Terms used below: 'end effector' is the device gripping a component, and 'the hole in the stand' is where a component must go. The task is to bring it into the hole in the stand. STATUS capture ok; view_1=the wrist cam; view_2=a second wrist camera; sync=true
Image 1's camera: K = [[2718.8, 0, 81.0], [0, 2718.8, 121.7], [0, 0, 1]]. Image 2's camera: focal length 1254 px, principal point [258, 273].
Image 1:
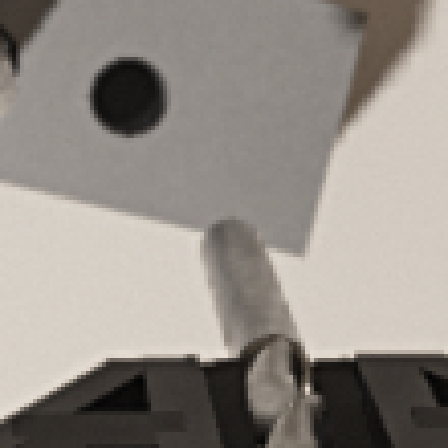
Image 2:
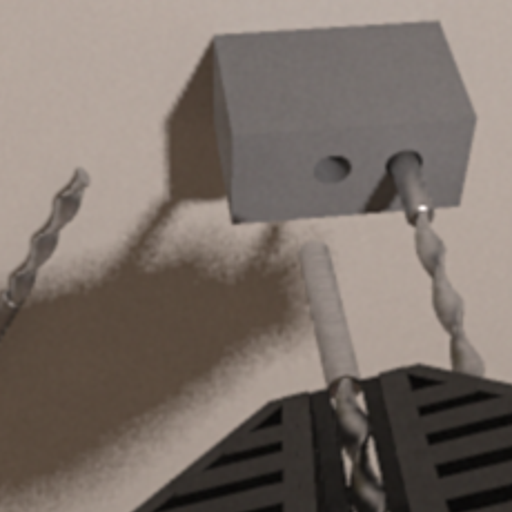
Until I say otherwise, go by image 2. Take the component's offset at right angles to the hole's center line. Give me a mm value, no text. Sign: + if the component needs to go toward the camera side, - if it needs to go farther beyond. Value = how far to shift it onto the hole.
-8.0
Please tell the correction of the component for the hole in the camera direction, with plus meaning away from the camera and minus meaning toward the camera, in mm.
+8.0 mm
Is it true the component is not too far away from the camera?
Yes
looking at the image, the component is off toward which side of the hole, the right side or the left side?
the left side
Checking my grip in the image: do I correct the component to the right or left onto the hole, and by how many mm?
Right, 5.2 mm
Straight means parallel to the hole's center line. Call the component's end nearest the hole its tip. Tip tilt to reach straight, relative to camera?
8° toward the camera.
